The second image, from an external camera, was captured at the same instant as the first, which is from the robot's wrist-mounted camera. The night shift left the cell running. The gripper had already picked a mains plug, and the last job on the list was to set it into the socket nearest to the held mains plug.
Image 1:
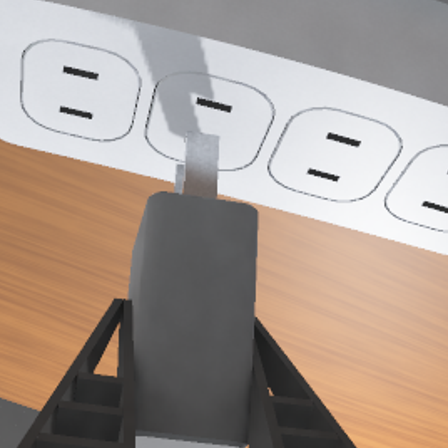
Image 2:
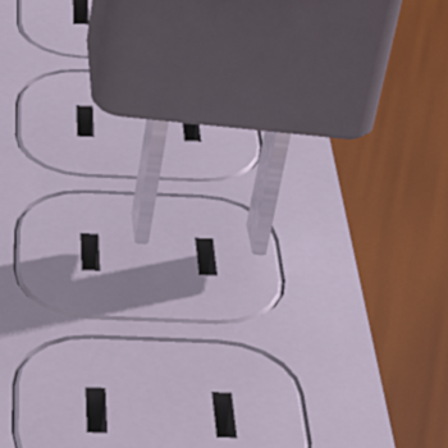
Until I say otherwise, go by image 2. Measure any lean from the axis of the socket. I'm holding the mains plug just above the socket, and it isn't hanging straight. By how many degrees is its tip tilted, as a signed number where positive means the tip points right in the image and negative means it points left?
-3°

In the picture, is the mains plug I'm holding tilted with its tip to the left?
Yes

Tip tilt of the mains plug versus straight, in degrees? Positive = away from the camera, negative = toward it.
-7°

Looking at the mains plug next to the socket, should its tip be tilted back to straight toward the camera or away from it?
Its tip should be tilted back away from the camera.

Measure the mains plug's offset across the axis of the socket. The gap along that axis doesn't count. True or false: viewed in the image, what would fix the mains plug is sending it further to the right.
False
